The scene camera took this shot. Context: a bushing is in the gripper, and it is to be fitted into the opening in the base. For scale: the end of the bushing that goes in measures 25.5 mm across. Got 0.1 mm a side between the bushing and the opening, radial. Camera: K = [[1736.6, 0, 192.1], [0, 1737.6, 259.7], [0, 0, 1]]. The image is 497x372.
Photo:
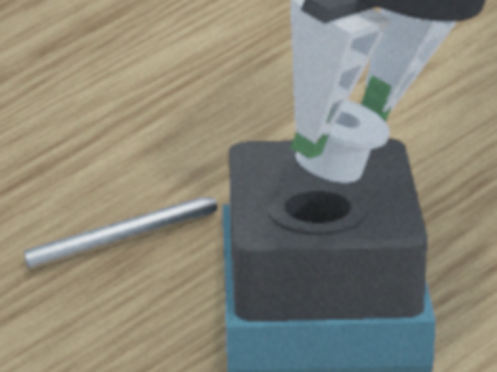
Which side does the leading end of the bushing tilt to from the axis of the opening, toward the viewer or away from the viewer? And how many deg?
0°
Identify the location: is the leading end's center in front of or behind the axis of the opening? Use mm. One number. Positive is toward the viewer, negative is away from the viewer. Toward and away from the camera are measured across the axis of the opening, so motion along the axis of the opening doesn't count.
+3.1
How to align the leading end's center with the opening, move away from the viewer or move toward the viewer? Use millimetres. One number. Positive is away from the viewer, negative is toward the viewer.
+3.1
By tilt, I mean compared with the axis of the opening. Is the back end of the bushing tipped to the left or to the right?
right
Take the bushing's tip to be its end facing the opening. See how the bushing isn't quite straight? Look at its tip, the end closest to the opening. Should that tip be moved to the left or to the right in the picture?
Right
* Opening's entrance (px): [317, 206]
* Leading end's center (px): [328, 163]
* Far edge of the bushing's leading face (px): [328, 148]
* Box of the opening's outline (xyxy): [283, 190, 351, 223]
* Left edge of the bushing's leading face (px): [296, 154]
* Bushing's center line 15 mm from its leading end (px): [341, 128]
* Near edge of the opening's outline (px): [317, 223]
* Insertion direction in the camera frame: [0.03, 0.86, 0.50]
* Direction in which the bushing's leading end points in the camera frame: [-0.26, 0.82, 0.51]
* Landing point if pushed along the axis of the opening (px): [328, 210]
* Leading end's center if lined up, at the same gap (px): [318, 159]
